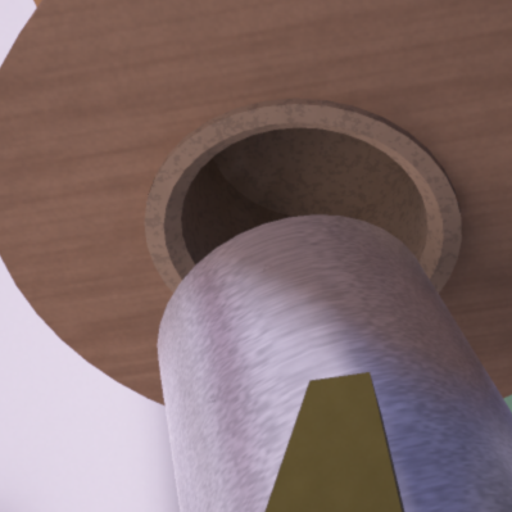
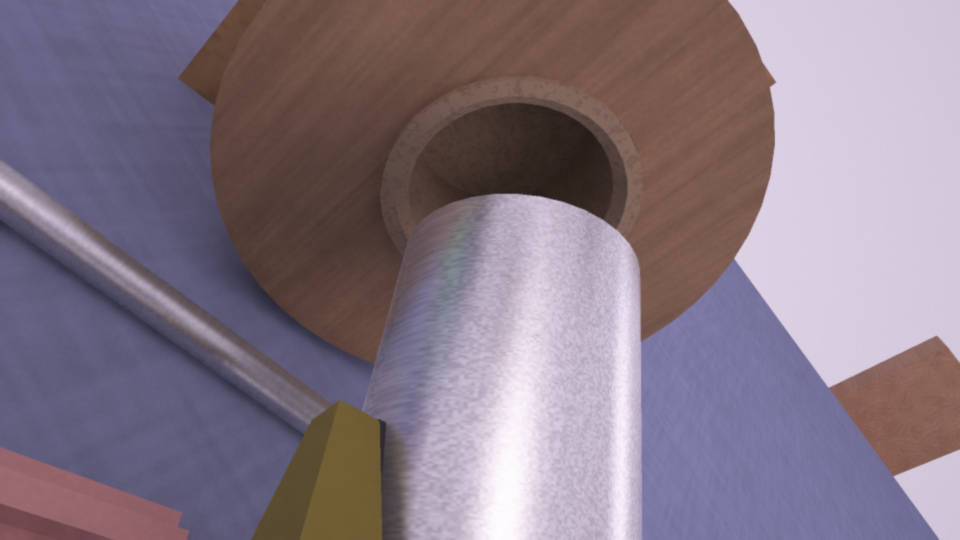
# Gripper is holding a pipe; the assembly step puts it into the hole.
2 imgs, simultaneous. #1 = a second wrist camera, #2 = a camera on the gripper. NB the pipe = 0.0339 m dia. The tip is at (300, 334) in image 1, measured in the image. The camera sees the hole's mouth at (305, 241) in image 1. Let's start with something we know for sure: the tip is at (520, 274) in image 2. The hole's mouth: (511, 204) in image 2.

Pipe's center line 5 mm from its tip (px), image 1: (310, 360)
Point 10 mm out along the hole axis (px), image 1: (302, 291)
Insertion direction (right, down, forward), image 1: [-0.04, -0.64, 0.77]
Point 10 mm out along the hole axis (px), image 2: (516, 240)
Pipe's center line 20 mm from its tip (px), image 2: (503, 400)
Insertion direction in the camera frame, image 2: [-0.04, -0.64, 0.77]
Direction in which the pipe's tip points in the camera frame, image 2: [0.14, -0.80, 0.59]
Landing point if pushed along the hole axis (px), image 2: (511, 204)
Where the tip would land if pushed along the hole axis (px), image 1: (306, 241)
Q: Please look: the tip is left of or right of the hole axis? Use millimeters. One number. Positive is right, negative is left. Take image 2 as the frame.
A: 0
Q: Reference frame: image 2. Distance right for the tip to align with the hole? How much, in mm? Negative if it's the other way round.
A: 0
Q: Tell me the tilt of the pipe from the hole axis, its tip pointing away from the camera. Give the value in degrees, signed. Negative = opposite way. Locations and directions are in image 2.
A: -12
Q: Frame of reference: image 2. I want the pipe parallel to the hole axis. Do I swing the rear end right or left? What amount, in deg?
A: 12 degrees right
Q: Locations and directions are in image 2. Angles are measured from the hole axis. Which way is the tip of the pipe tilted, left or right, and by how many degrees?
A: Right, 12 degrees
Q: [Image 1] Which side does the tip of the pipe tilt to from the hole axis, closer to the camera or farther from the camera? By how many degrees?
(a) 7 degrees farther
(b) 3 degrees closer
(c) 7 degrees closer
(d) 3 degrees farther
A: a
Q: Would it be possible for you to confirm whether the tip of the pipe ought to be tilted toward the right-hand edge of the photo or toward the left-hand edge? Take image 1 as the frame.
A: It ought to be tilted toward the right-hand edge.
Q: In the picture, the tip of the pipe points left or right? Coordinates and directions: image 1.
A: left
